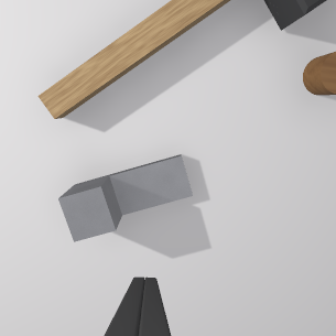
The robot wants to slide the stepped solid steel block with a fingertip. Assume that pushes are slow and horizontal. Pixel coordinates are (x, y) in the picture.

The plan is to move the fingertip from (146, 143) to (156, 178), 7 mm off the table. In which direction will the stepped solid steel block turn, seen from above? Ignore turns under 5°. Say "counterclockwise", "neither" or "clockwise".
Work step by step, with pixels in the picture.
In the picture, it goes mostly down.
The center of mass is at (110, 199).
The push's line passes right of the center of mass.
Pushing down, right of the center of mass, turns it clockwise.
Answer: clockwise
